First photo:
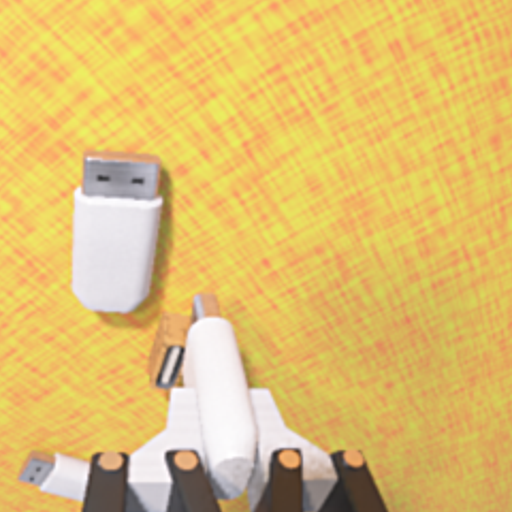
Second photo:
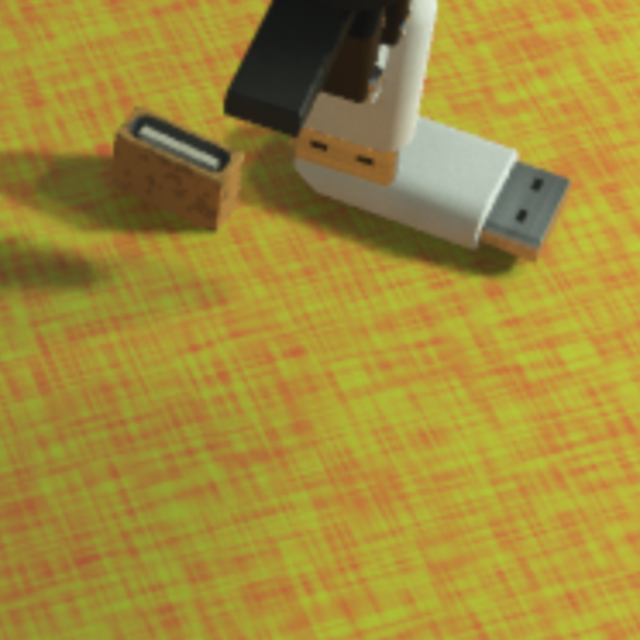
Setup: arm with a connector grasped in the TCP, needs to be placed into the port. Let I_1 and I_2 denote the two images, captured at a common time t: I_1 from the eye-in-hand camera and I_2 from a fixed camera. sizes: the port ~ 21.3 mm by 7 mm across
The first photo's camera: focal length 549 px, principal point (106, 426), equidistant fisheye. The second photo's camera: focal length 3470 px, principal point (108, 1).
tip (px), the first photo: (201, 322)
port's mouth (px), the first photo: (170, 368)
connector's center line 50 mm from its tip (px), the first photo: (228, 473)
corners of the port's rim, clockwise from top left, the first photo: (168, 344), (189, 347), (172, 389), (153, 387)
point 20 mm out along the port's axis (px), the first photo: (174, 413)
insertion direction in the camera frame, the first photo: [0.02, -0.79, 0.61]
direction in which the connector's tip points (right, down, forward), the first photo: [-0.01, -0.79, 0.62]
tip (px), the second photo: (344, 160)
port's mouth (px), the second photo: (179, 143)
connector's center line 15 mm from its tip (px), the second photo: (352, 107)
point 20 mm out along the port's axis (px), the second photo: (187, 72)
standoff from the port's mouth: 14.7 mm
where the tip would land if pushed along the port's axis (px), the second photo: (336, 212)
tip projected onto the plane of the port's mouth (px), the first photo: (196, 289)
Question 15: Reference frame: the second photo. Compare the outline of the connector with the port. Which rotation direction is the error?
Counterclockwise
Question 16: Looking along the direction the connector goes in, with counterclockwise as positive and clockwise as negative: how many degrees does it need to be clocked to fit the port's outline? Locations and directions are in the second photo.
-9°
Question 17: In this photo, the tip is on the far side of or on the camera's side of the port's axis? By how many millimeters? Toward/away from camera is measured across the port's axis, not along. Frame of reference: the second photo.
camera's side, 12.7 mm
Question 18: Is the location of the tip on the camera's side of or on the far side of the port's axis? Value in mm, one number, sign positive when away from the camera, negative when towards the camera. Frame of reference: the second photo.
-12.7
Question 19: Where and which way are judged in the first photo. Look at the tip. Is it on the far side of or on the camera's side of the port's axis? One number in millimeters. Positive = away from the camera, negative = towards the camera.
-32.5
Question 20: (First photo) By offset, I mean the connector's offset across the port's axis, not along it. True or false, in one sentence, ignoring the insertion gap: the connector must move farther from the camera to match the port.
True, it must move farther from the camera.
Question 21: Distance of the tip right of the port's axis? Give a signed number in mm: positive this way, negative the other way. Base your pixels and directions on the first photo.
10.9
